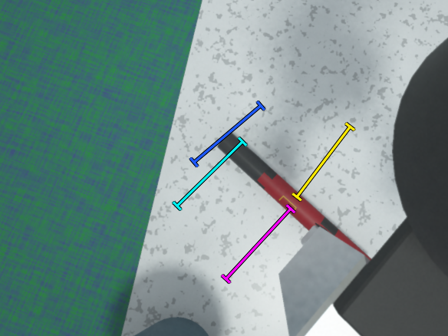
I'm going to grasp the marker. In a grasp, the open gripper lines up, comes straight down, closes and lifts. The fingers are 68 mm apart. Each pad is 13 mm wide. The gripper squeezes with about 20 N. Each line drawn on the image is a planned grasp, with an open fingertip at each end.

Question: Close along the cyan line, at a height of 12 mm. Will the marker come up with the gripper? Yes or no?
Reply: No
